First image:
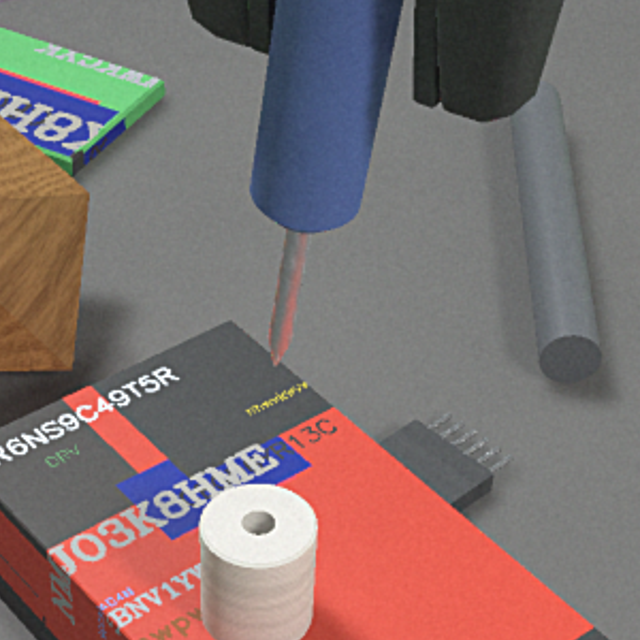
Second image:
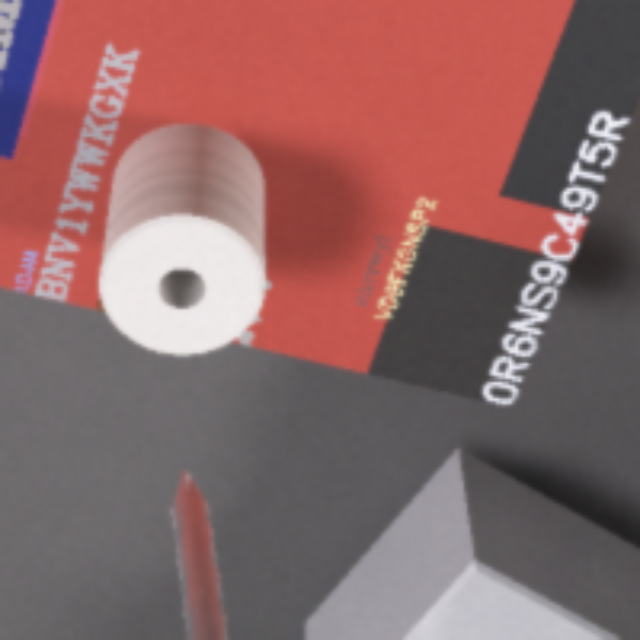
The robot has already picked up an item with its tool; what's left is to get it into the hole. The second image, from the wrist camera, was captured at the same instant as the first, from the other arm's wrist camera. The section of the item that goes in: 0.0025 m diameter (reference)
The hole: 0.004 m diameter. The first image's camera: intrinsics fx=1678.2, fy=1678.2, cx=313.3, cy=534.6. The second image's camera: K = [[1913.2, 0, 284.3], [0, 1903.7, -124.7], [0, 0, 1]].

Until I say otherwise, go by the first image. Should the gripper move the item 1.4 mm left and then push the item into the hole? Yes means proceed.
No. Tilt the item's rear end 6.1 degrees left and 4.0 degrees to the far side, pivoting on its tip. Then make that move, and slide it straight in.
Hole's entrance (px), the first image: (258, 522)
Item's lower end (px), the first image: (275, 364)
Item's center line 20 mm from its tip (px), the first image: (301, 216)
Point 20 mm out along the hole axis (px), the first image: (261, 392)
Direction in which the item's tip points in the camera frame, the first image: [-0.14, 0.63, 0.76]
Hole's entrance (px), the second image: (182, 288)
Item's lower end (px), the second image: (185, 472)
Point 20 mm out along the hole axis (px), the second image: (171, 446)
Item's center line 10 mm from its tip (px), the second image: (198, 572)
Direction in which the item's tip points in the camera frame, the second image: [-0.14, -0.37, 0.92]
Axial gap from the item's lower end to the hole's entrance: 23.9 mm
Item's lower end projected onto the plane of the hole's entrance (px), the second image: (195, 280)
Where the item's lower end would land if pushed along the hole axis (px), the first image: (270, 522)
